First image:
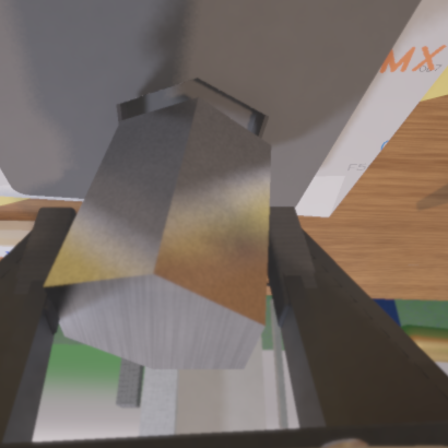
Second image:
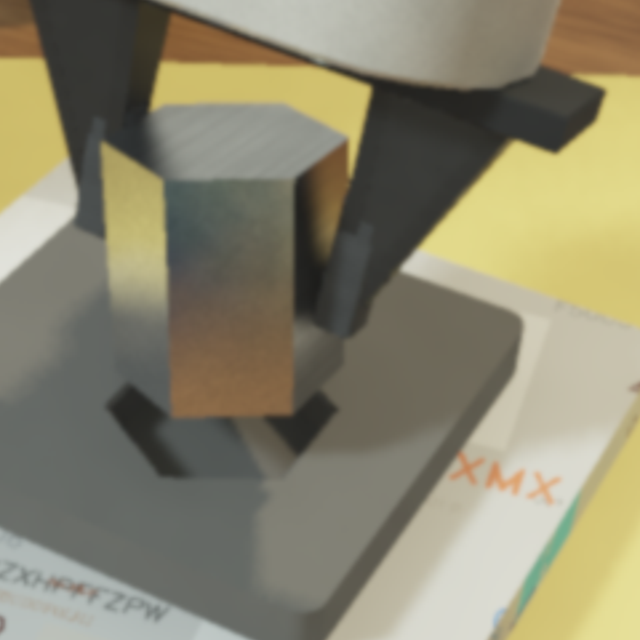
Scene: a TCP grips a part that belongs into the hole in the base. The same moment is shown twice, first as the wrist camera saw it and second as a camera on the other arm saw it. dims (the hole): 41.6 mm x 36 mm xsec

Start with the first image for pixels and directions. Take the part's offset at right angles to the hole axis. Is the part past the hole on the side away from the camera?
No
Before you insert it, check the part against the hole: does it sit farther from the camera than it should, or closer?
Closer
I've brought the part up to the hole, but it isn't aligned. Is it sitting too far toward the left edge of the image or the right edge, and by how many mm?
The right edge, 0.8 mm
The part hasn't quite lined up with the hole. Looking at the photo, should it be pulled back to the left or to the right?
It should be pulled back to the left.
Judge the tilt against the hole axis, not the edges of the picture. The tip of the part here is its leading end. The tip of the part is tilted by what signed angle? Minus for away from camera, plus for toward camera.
-10°
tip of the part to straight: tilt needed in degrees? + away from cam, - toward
-10°
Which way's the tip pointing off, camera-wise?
Away from the camera.
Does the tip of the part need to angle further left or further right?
Further left
